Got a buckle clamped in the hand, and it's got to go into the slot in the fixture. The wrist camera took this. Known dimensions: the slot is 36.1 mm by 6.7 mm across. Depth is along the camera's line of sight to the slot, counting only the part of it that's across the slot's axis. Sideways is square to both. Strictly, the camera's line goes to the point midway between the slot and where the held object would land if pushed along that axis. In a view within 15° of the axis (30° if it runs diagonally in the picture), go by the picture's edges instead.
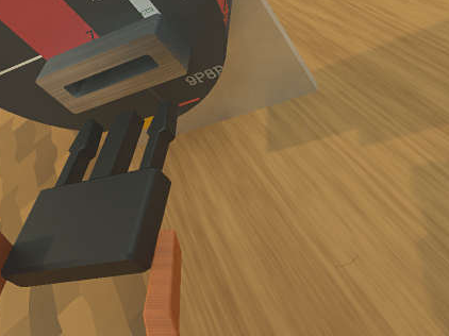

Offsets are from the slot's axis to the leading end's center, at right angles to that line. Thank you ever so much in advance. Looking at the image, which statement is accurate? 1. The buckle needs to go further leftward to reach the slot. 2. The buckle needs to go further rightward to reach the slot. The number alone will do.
1

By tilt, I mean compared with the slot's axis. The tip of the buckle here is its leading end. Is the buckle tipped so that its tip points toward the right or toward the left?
Its tip points toward the right.

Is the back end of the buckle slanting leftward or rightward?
It slants leftward.

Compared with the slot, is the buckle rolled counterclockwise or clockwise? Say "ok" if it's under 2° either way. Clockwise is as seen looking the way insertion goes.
Clockwise

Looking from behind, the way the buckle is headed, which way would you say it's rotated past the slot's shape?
Clockwise.

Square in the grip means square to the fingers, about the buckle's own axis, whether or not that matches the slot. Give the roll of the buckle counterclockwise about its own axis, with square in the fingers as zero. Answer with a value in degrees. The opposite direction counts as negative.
23

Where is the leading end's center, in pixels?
(130, 116)

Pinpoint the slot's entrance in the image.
(110, 77)

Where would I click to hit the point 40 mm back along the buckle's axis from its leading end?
(80, 249)

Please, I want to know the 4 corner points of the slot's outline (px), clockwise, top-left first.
(62, 86), (148, 53), (160, 66), (75, 98)

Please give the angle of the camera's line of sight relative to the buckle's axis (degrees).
55°

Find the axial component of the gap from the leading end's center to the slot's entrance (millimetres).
13.2 mm

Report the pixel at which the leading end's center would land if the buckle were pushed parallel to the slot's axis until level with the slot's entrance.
(140, 84)

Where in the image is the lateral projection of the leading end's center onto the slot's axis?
(97, 108)

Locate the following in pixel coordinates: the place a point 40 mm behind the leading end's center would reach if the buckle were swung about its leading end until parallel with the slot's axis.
(88, 250)
